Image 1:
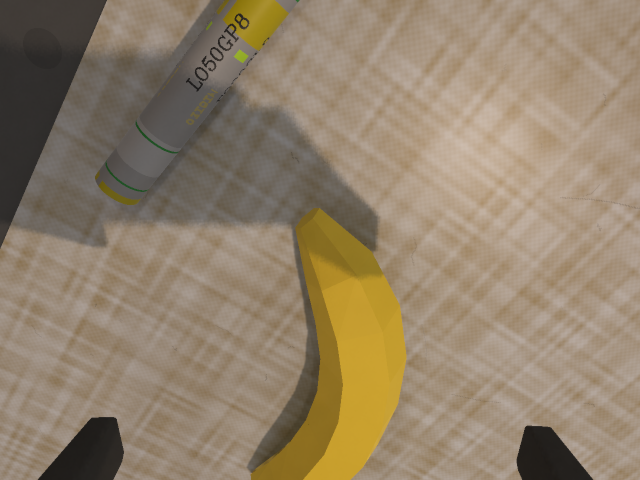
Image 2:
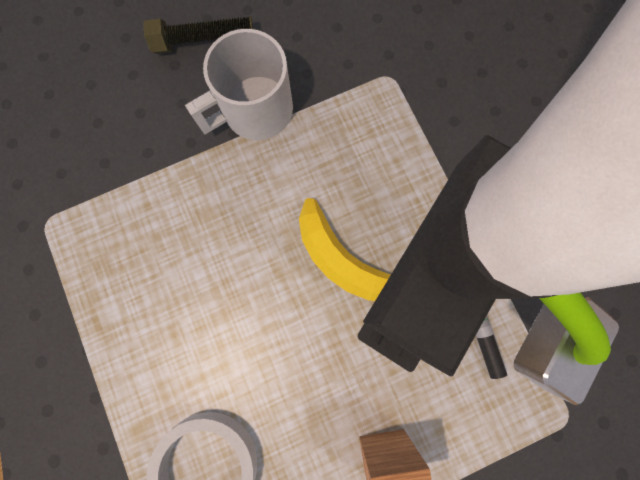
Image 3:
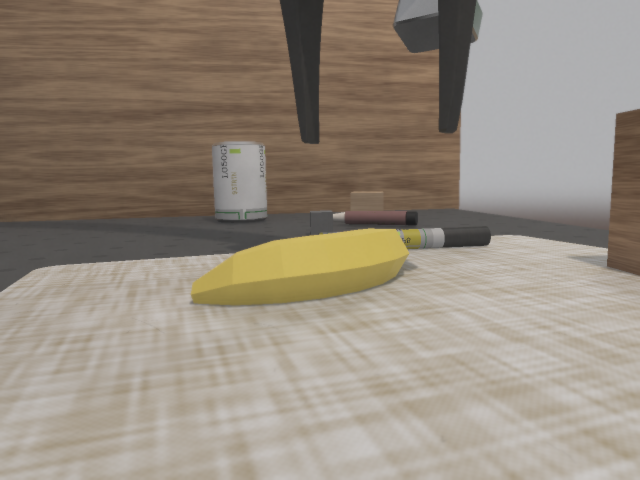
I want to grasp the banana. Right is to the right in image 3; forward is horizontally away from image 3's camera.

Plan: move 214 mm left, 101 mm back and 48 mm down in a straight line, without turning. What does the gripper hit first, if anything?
The mug
